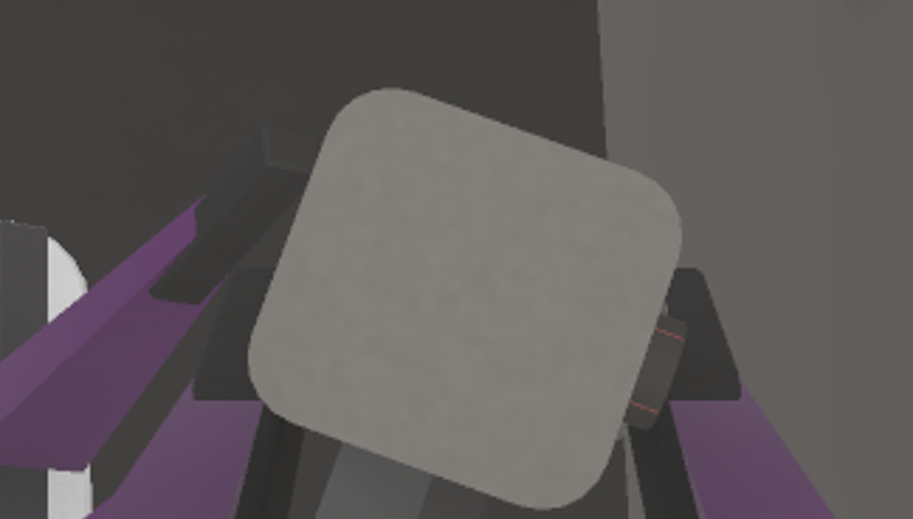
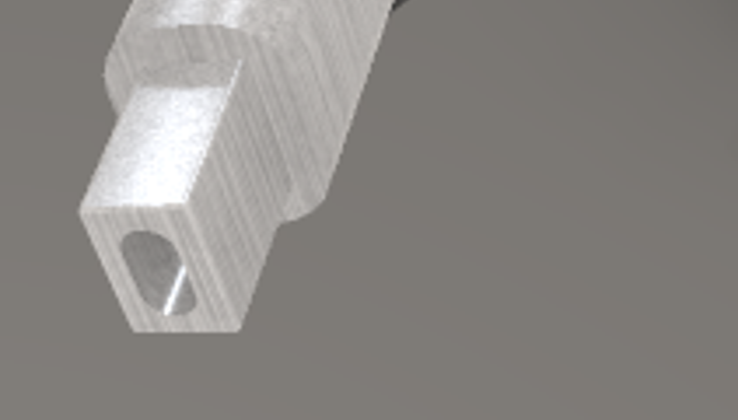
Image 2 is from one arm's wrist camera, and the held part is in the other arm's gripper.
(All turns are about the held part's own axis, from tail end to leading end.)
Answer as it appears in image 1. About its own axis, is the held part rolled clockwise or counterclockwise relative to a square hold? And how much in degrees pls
Clockwise, 20°
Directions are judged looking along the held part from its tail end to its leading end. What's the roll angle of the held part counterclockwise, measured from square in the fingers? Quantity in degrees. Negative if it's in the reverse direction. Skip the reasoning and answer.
-20
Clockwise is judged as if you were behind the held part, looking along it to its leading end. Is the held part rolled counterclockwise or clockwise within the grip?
Clockwise
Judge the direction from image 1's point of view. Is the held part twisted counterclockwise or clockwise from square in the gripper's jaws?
Clockwise
